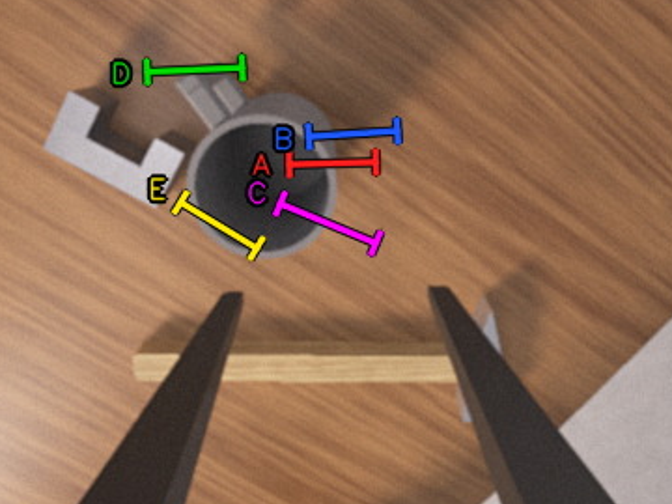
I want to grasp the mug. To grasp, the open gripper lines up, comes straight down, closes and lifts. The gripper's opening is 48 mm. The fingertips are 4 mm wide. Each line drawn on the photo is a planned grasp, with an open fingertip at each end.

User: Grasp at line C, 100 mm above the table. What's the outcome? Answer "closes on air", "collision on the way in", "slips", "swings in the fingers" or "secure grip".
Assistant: closes on air
